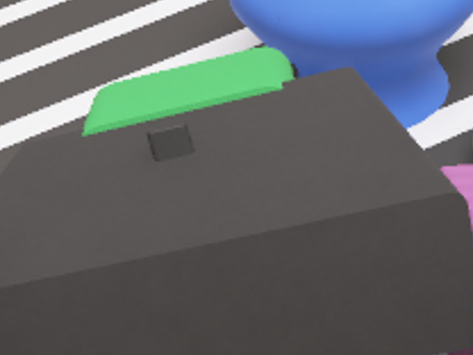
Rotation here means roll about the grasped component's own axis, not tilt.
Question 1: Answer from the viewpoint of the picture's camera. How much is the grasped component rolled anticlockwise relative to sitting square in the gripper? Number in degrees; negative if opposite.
+15
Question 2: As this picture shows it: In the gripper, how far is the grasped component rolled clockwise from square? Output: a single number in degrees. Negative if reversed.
-15
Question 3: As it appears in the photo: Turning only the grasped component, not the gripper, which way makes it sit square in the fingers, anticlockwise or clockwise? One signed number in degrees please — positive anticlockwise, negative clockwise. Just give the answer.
-15
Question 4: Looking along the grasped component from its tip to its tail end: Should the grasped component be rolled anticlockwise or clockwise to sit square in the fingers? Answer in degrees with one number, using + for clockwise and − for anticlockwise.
-15
